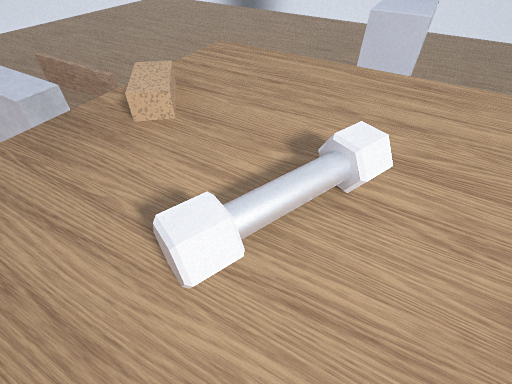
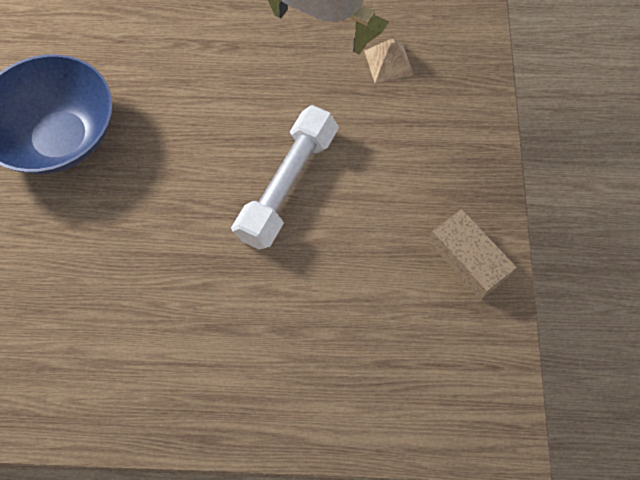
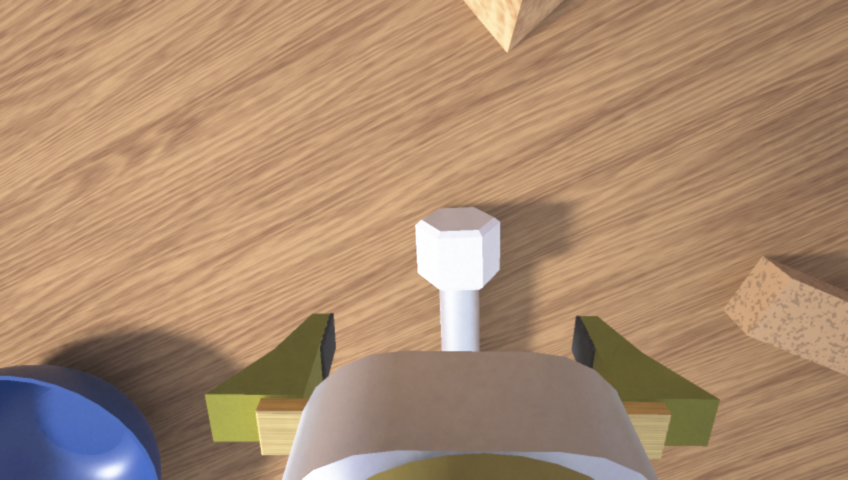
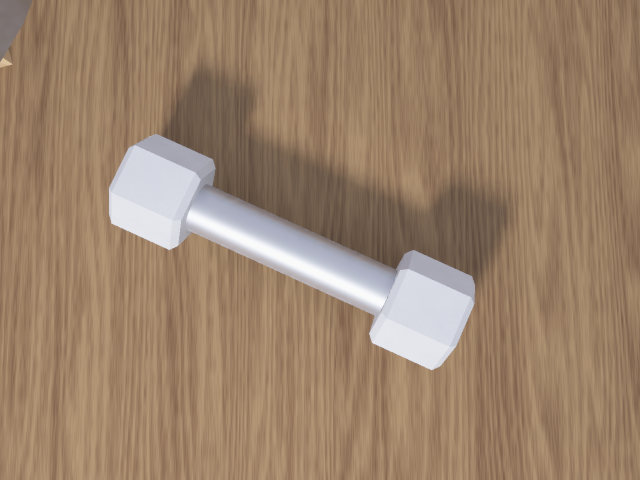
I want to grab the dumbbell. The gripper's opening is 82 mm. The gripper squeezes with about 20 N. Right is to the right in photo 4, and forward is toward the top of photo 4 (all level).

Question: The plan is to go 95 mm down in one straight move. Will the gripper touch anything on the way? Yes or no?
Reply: No
